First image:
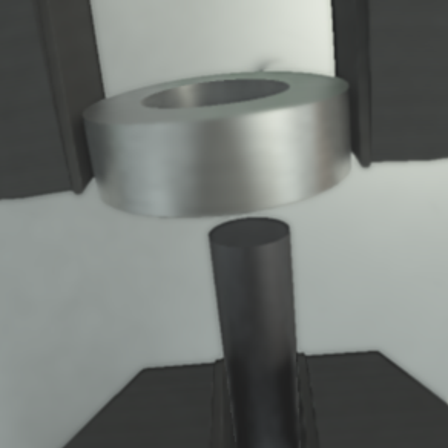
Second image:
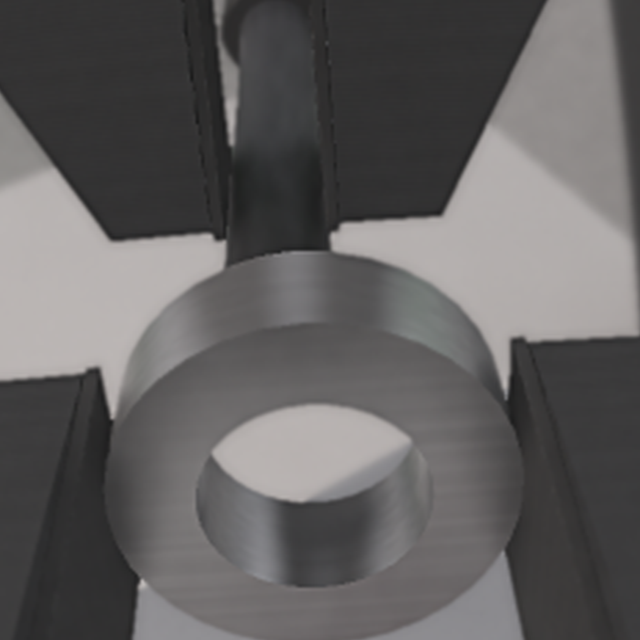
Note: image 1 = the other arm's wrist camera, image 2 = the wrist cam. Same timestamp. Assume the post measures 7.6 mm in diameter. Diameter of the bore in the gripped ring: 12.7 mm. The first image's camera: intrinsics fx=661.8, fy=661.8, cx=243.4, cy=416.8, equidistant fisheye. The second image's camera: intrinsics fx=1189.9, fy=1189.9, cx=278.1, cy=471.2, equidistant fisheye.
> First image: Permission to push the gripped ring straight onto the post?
Yes. It's lined up and straight, so slide it straight on.
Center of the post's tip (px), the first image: (249, 230)
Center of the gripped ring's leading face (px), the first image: (224, 173)
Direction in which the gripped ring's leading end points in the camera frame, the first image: [0.09, 0.78, 0.61]
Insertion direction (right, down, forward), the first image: [0.09, 0.79, 0.61]
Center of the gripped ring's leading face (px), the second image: (310, 418)
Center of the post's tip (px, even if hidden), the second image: (279, 357)
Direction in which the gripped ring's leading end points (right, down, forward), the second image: [-0.01, -0.63, 0.78]
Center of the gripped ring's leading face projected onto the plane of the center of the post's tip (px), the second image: (308, 365)
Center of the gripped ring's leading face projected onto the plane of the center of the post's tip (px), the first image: (230, 229)
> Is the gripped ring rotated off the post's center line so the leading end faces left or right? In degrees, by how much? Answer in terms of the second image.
0 deg
